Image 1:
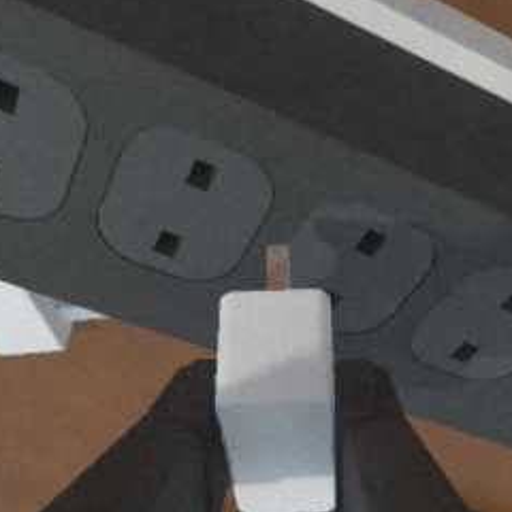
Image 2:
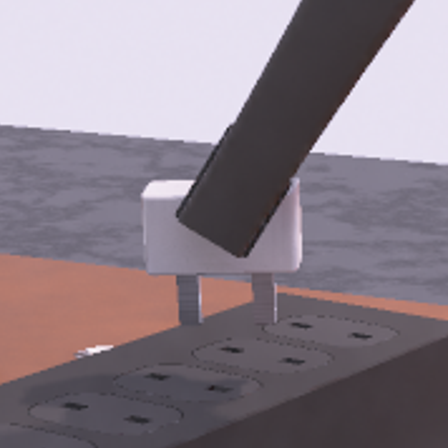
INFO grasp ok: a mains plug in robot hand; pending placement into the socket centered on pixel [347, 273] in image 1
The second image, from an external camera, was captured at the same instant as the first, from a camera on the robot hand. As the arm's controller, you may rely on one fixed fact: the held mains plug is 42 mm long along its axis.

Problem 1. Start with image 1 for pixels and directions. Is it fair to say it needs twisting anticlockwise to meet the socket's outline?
No
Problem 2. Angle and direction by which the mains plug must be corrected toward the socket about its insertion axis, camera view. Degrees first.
27° clockwise
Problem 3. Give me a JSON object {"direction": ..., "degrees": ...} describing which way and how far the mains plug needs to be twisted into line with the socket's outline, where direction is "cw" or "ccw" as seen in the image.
{"direction": "cw", "degrees": 27}
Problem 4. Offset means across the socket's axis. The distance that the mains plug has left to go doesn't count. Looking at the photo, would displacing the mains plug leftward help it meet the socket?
No
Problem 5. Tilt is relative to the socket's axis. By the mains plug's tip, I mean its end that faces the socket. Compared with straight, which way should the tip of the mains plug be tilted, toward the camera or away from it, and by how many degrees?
Away from the camera, 4°
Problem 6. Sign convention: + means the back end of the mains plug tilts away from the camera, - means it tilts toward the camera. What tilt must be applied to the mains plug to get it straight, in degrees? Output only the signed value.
-4
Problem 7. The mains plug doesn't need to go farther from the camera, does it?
Yes, it does.
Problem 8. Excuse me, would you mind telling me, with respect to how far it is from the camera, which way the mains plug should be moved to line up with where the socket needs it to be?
Farther from the camera
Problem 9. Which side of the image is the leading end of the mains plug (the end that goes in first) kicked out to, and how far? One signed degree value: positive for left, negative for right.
4°
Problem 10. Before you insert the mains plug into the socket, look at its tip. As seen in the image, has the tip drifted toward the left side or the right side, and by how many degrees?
The left side, 4 degrees
